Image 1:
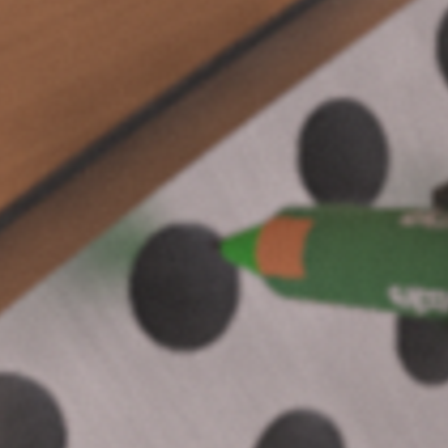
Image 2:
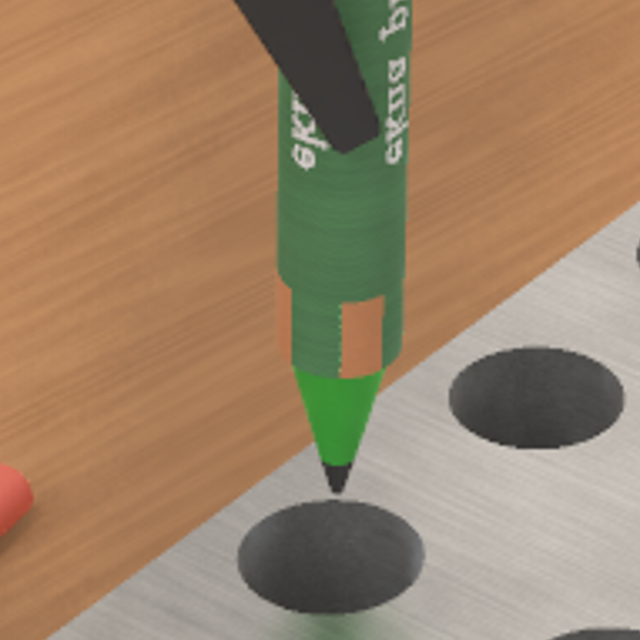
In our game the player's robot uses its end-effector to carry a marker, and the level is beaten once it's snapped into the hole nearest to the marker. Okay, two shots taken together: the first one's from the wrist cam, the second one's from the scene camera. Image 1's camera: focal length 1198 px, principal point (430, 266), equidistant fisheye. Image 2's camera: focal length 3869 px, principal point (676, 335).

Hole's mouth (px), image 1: (186, 287)
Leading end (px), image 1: (213, 245)
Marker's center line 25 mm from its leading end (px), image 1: (303, 252)
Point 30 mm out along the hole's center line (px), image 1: (287, 294)
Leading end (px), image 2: (337, 490)
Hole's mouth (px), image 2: (331, 556)
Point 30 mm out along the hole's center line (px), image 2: (325, 357)
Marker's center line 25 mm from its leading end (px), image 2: (339, 328)
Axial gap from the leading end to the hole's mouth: 4.3 mm
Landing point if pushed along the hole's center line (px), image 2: (337, 517)
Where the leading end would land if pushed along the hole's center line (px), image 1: (200, 245)
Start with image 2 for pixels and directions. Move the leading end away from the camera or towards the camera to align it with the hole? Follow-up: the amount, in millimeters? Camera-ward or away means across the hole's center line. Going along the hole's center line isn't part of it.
7.8 mm towards
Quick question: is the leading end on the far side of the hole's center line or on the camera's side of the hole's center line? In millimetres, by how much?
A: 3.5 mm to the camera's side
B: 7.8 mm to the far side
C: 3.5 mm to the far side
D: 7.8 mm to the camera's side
B
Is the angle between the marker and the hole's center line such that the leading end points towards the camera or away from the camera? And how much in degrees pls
1.5 degrees away
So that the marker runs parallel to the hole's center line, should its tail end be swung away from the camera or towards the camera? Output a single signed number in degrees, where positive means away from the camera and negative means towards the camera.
1.5
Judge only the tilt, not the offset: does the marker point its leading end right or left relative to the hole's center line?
Left
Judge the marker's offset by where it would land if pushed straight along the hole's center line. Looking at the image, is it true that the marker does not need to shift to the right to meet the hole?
Yes
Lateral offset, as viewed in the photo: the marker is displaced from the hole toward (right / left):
Right
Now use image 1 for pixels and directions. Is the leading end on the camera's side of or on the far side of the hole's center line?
Far side
